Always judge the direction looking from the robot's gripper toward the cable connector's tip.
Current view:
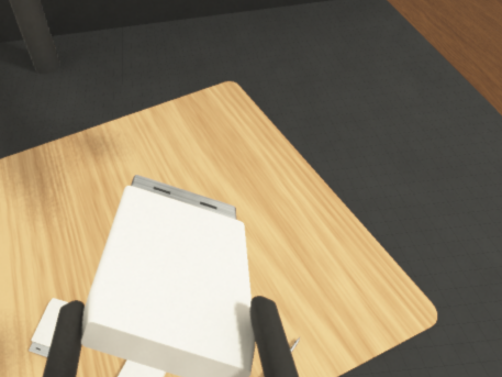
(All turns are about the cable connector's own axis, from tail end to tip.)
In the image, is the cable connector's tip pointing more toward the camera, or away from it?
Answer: Away
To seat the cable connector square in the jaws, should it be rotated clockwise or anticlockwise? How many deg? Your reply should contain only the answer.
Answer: 18.4° anticlockwise
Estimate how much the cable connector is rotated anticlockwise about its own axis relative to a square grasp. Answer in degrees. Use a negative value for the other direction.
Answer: -18.4
